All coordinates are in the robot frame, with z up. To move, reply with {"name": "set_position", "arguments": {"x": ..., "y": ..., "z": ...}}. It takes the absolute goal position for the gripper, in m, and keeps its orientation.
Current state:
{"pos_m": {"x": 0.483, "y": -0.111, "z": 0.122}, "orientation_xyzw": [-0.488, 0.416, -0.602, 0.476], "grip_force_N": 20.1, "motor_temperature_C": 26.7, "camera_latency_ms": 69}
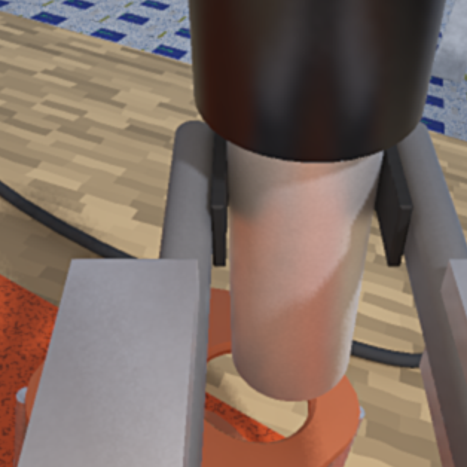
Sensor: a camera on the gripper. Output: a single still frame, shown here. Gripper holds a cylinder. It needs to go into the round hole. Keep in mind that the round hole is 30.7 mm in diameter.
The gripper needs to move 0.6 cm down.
{"name": "set_position", "arguments": {"x": 0.483, "y": -0.111, "z": 0.116}}
